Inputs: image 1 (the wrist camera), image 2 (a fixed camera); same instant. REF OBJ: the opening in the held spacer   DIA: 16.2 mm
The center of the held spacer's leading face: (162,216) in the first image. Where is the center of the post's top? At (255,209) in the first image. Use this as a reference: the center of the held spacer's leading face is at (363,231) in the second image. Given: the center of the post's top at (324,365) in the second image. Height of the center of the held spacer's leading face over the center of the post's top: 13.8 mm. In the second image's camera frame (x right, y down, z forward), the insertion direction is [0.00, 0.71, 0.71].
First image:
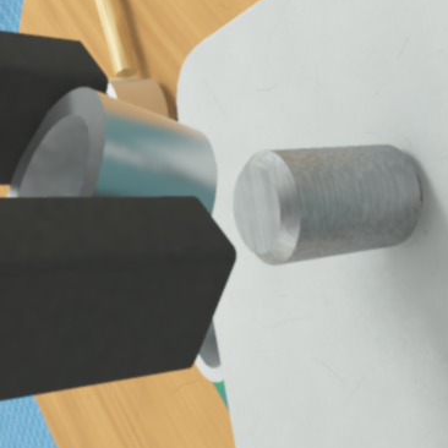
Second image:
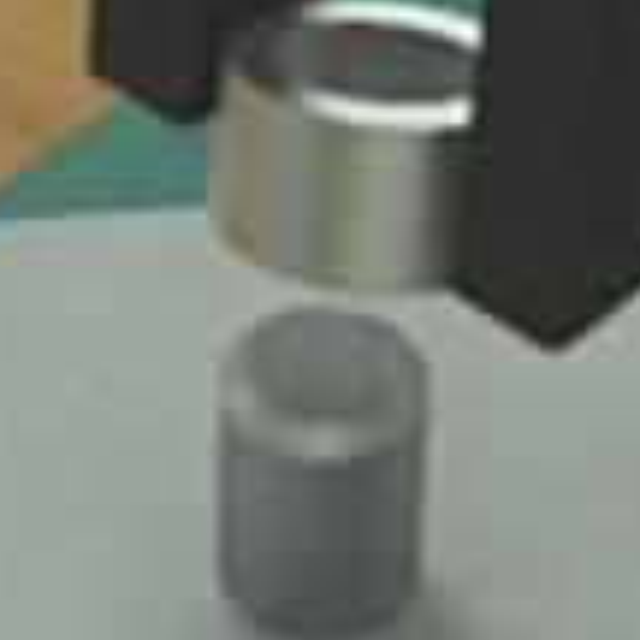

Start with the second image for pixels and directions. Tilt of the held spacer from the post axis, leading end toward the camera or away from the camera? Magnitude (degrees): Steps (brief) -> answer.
If it were straight, the held spacer would be seen about 45° from end-on
It's seen about 66° from end-on
Its rear end leans 66 - 45 = 21° away from the camera, so its leading end points toward the camera
Answer: Toward, 21°

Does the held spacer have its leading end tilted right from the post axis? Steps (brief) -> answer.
Leading end at (363,231)
10 mm back along its center line: (378,104)
If it were straight, that would be at (367,132)
The difference has a component of 10.3 px right
At about 14.09 px/mm, that's 10.3 / 14.09 = 0.7 mm
Its rear end leans asin(0.7 / 10) = 4° that way, so its leading end points left
Answer: No
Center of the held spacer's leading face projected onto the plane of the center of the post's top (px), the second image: (359,363)
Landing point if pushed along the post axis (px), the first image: (265,205)

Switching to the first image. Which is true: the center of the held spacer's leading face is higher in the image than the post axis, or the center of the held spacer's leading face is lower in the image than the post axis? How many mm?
Higher, 0.3 mm

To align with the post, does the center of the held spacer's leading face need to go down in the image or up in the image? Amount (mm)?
Down, 0.3 mm
